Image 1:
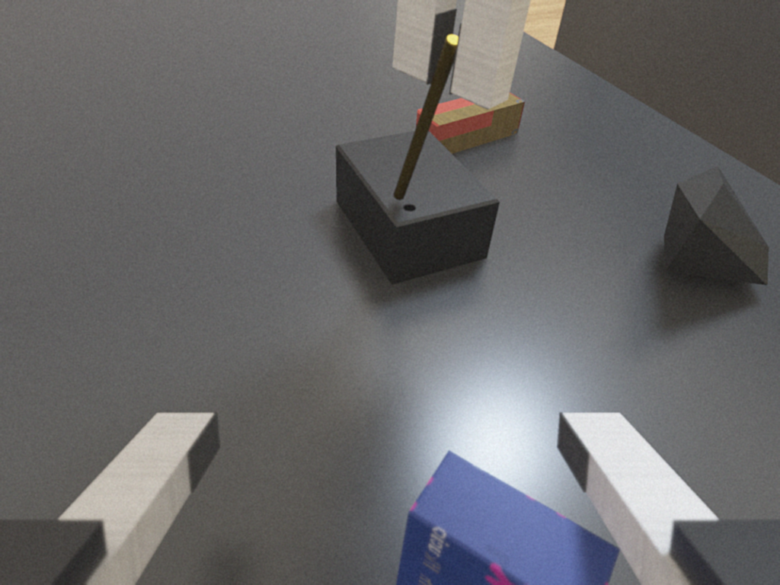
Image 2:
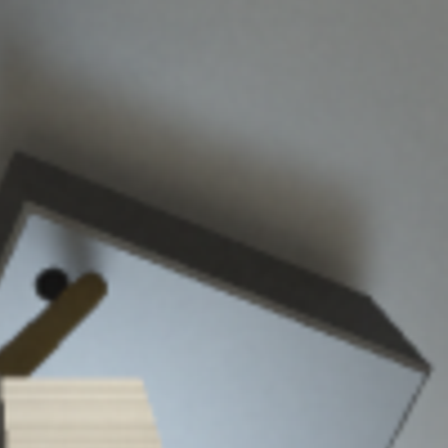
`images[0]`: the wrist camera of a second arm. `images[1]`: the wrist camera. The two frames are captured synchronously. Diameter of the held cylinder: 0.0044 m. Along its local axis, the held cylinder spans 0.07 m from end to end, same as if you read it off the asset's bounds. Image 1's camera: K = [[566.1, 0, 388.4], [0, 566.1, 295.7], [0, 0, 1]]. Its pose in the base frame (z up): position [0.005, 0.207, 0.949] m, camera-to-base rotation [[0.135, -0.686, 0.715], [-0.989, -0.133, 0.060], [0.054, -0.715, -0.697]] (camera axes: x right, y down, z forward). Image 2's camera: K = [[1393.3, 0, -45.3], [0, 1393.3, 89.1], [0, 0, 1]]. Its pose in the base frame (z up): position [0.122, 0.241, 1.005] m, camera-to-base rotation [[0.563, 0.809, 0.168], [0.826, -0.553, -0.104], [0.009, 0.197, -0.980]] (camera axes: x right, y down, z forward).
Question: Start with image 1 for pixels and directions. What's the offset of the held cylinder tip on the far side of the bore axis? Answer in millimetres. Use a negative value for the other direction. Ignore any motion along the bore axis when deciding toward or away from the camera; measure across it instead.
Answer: 2.5

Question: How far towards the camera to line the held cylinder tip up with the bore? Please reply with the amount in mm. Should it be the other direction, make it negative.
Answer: 2.5

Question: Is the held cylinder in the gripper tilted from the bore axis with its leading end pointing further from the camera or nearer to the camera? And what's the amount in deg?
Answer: further, 17 deg

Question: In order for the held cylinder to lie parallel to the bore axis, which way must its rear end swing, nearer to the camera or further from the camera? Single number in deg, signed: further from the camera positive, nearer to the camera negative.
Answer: 17

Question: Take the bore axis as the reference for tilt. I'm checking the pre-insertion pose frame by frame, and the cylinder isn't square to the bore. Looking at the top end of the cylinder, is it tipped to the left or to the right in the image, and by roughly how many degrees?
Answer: To the right, about 10°

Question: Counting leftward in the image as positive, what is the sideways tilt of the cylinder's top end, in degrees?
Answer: -10°

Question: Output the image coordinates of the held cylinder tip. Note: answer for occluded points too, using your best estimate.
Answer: (398, 196)

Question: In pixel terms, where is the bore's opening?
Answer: (409, 207)

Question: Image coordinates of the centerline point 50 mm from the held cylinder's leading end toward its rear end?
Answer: (434, 95)

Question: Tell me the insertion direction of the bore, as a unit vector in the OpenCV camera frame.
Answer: [-0.05, 0.72, 0.70]

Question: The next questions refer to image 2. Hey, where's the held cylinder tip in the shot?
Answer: (92, 287)

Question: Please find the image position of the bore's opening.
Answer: (52, 285)

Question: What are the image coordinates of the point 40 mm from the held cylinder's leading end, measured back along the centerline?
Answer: (14, 363)

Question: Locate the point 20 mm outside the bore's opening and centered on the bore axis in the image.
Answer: (65, 339)

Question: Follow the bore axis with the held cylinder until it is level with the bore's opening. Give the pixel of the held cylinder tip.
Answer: (90, 279)

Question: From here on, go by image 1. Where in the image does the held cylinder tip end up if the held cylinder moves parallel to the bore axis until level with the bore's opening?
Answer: (398, 202)
